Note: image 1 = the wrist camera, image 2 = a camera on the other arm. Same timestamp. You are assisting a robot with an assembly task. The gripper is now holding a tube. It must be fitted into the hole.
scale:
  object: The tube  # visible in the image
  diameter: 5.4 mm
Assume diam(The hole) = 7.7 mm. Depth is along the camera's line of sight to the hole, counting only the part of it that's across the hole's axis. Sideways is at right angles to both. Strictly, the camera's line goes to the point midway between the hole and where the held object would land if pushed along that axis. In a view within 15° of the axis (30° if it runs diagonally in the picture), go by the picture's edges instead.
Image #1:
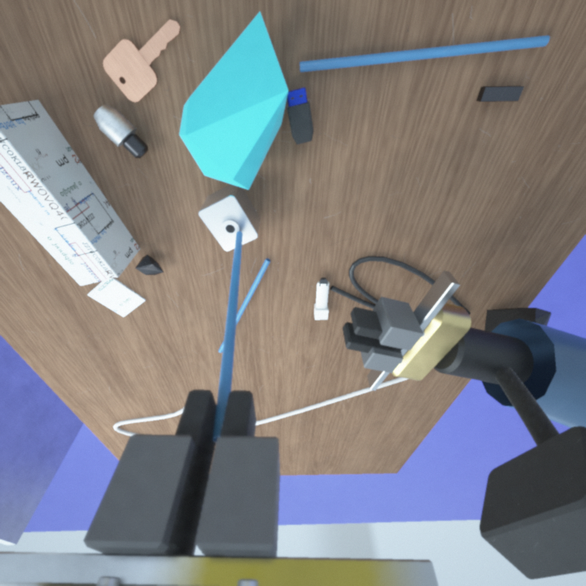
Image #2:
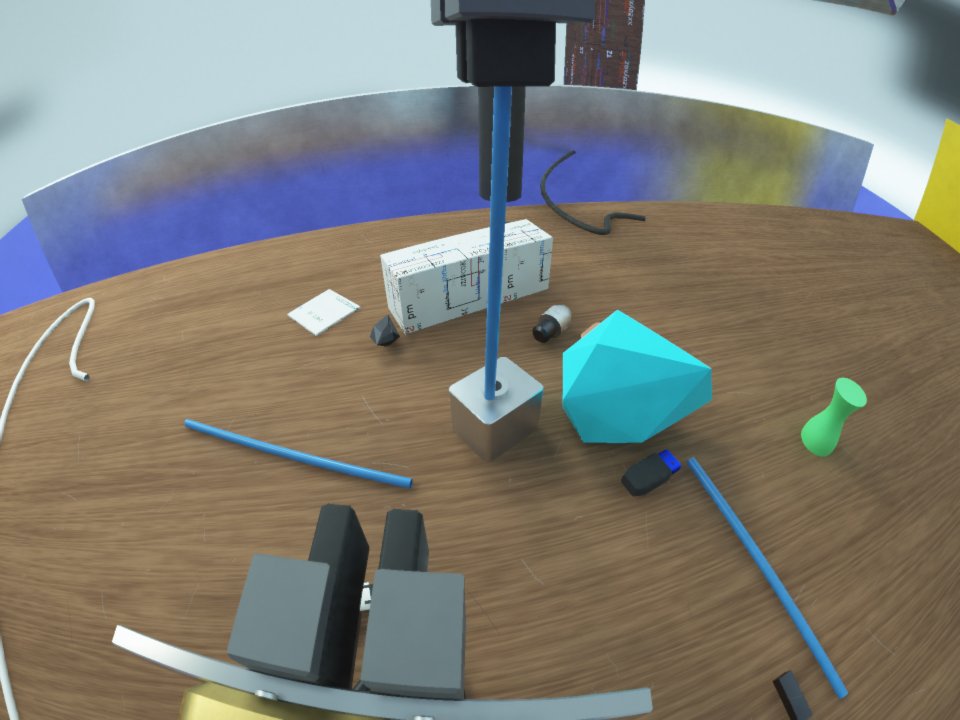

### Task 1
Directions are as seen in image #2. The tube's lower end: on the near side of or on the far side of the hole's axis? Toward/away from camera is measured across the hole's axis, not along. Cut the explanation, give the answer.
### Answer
Near side

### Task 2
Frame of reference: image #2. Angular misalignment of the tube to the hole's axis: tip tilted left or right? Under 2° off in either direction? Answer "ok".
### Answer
ok

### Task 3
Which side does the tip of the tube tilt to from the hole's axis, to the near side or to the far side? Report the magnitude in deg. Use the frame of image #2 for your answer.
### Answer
4° to the far side

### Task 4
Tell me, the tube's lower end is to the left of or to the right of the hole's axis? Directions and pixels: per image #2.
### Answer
Left
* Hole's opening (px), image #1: [230, 228]
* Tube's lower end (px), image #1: [239, 234]
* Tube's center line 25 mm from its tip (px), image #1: [238, 249]
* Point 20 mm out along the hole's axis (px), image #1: [226, 241]
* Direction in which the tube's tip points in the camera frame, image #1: [-0.10, -0.63, 0.77]
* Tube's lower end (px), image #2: [489, 396]
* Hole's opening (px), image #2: [494, 385]
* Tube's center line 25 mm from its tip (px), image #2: [491, 362]
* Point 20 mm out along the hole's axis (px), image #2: [495, 356]
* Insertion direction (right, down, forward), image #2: [0.00, 0.74, 0.67]
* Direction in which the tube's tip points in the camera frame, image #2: [-0.02, 0.69, 0.73]
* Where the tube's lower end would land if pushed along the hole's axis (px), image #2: [489, 396]
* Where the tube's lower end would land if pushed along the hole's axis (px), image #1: [239, 233]
